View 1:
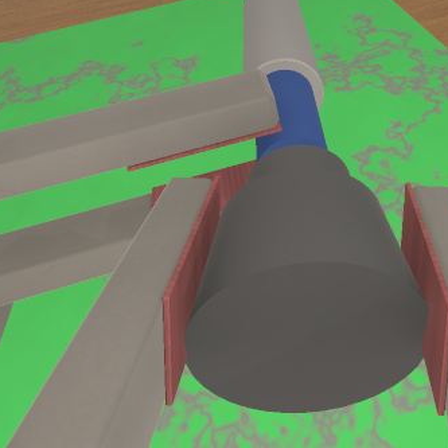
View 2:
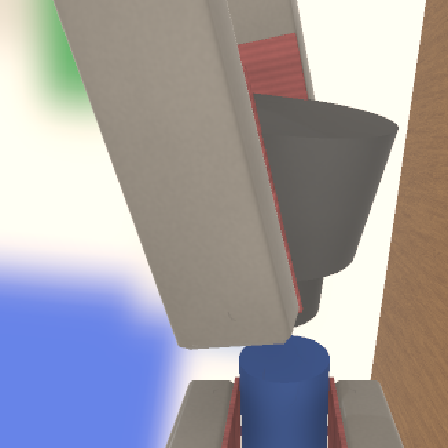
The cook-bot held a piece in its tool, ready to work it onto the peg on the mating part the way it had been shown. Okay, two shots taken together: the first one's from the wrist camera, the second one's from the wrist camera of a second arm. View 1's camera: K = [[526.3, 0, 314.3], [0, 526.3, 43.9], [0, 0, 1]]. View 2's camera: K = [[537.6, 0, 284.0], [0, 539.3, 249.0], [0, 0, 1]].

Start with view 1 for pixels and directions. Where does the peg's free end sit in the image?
x=294, y=169
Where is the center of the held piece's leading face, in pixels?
x=298, y=184
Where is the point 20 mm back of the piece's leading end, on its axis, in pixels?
x=303, y=254
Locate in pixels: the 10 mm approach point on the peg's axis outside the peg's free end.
x=297, y=193
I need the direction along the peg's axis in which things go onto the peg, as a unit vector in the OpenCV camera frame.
[-0.12, -0.39, 0.91]
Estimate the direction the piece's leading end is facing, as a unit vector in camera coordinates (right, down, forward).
[-0.08, -0.49, 0.87]
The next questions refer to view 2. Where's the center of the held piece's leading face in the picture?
x=260, y=299
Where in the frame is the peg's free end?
x=284, y=356
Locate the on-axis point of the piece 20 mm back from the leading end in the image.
x=269, y=210
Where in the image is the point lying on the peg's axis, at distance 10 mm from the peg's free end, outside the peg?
x=284, y=315
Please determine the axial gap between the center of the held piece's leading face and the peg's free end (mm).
13.4
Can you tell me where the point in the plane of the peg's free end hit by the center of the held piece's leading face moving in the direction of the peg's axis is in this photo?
x=261, y=355
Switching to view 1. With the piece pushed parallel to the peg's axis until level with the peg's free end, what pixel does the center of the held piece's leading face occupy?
x=293, y=152
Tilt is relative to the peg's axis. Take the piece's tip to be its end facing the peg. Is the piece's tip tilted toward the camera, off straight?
Yes.
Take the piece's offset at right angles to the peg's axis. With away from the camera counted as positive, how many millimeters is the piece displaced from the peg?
-5.1 mm
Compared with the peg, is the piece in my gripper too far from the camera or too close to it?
It's too close to the camera.
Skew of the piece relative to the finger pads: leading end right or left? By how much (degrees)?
6 deg left
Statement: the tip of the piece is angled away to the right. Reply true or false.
true
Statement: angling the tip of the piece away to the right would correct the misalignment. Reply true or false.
false
